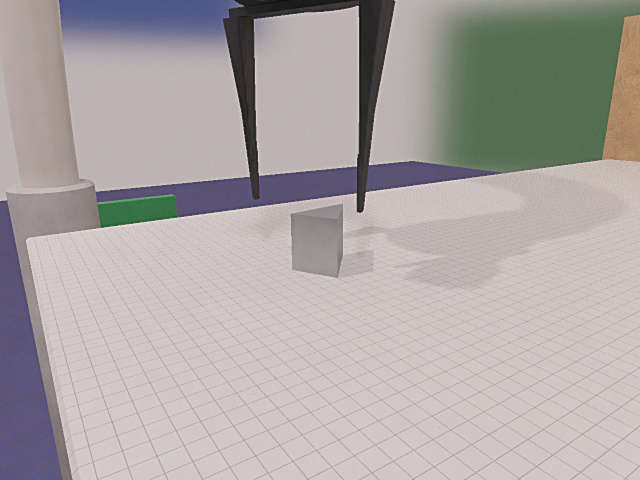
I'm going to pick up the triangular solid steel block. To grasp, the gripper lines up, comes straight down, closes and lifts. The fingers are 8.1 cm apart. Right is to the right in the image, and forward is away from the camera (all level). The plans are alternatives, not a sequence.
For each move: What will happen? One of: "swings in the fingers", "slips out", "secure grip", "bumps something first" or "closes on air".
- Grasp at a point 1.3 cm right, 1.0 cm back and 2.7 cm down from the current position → secure grip
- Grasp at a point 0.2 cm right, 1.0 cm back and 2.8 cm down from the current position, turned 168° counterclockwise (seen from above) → secure grip
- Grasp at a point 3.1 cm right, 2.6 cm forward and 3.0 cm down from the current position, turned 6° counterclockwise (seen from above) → closes on air
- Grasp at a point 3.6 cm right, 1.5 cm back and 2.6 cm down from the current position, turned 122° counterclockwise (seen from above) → closes on air
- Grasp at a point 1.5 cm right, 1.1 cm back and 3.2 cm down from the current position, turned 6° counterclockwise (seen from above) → secure grip
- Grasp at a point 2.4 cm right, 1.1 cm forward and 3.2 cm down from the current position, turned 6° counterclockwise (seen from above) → secure grip
